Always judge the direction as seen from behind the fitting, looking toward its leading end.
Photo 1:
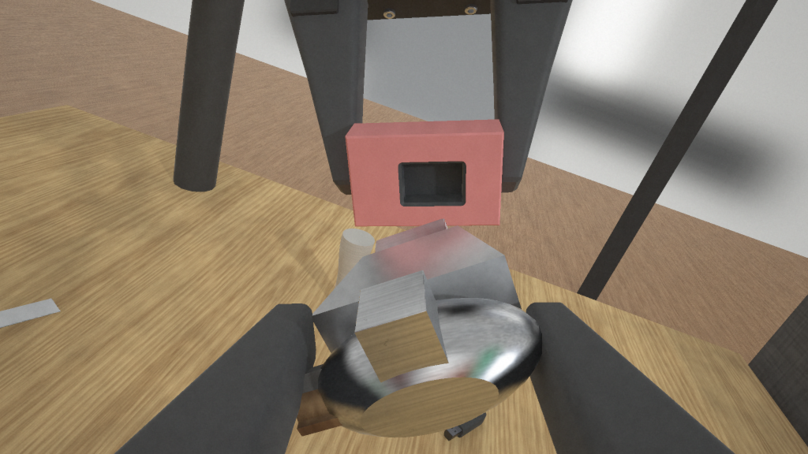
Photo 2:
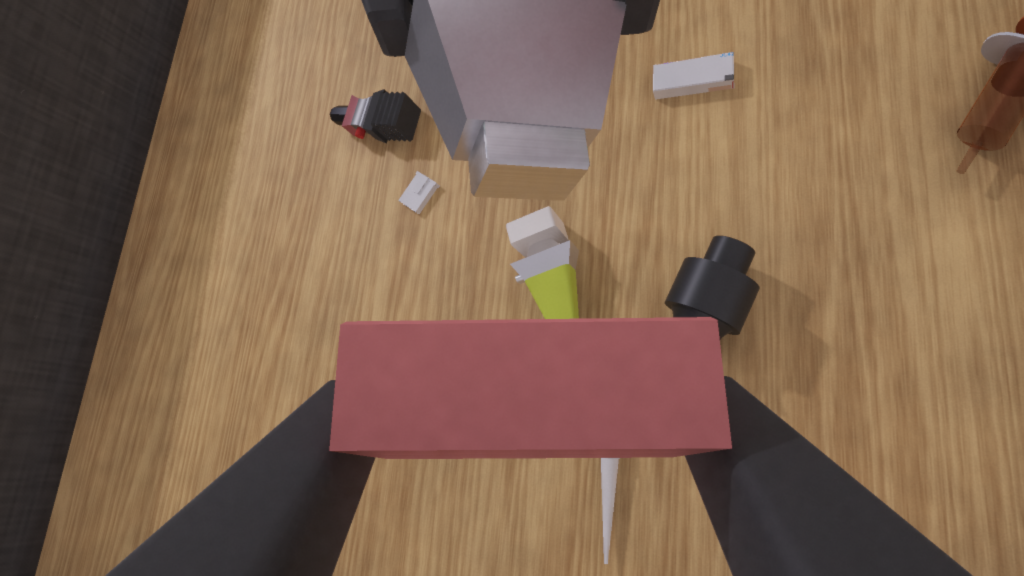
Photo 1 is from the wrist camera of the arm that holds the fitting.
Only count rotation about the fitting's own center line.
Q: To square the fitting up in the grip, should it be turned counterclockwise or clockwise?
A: clockwise

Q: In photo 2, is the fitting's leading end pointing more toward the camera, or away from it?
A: toward
